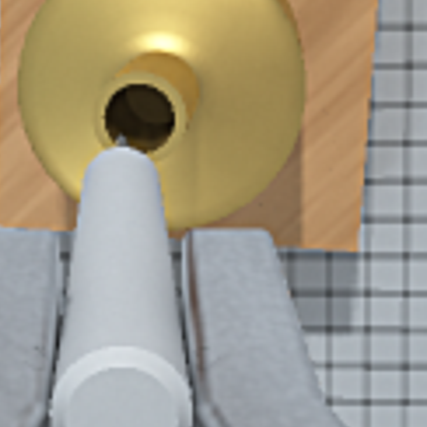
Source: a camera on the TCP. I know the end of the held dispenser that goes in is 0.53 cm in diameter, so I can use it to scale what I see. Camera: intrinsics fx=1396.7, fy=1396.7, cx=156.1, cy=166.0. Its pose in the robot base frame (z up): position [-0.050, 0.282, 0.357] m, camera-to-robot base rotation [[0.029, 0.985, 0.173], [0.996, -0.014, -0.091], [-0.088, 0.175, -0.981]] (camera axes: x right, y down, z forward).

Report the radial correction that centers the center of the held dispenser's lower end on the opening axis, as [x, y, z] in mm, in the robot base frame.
[0.8, -0.1, 0.0]
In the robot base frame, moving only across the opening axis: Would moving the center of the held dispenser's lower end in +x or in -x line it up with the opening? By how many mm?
0.8 mm +x
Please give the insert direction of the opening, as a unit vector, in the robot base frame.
[0.00, 0.00, -1.00]
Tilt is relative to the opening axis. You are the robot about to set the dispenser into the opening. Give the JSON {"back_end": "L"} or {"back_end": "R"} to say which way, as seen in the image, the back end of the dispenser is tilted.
{"back_end": "R"}
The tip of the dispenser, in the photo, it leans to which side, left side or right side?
left
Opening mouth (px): [139, 118]
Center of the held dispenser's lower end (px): [121, 139]
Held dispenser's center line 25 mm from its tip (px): [121, 171]
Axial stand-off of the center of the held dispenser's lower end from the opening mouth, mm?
Hard to tell when looking along the axis: roughly 10 to 34 mm. A side view would settle it.
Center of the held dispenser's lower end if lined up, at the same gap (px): [121, 144]
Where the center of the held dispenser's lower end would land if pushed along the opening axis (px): [139, 113]
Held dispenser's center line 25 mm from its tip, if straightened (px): [98, 170]
